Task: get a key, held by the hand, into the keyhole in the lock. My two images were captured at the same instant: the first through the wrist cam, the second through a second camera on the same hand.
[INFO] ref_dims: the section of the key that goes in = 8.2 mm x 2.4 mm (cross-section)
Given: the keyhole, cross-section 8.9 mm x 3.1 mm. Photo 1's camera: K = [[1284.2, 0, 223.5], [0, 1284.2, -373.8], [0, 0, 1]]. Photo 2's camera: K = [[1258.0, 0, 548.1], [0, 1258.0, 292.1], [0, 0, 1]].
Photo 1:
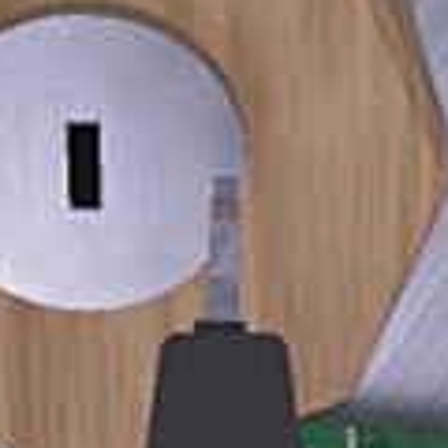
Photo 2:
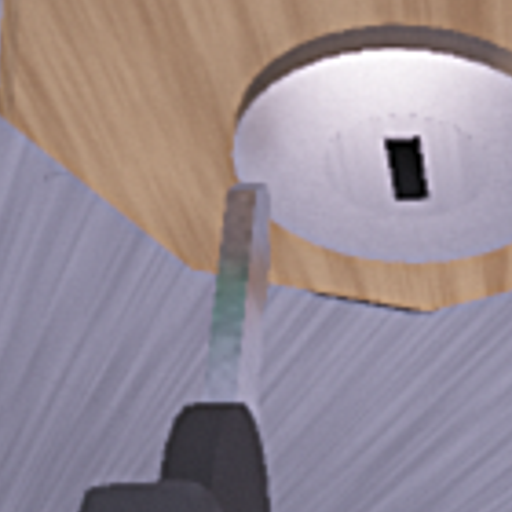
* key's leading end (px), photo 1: (226, 188)
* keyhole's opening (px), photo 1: (84, 165)
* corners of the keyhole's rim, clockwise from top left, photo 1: (64, 120), (100, 120), (103, 210), (68, 210)
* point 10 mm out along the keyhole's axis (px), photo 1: (70, 240)
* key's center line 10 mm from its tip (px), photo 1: (224, 268)
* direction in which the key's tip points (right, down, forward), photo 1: [0.02, -0.21, 0.98]
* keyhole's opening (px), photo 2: (407, 169)
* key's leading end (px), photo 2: (254, 191)
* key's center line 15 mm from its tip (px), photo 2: (239, 346)
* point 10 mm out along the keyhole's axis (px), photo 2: (403, 267)
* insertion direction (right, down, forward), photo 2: [-0.03, -0.85, 0.53]
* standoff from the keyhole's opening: 2.4 mm
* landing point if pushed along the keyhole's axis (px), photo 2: (256, 168)
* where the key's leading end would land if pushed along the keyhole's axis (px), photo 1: (226, 171)

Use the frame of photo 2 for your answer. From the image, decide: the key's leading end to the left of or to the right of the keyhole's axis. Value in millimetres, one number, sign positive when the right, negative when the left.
-12.6

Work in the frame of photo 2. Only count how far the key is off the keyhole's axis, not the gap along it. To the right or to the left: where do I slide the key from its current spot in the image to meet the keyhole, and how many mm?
To the right, 12.6 mm

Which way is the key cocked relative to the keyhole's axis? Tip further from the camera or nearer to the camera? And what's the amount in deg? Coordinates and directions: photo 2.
1° further

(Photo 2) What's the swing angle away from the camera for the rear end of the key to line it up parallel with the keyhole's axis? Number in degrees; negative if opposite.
1

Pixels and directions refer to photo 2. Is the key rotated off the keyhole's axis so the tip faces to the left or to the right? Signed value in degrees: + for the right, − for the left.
-1

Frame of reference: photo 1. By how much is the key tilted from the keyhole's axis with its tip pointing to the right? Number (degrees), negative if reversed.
1

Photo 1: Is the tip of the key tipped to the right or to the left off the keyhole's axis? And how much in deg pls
1° right
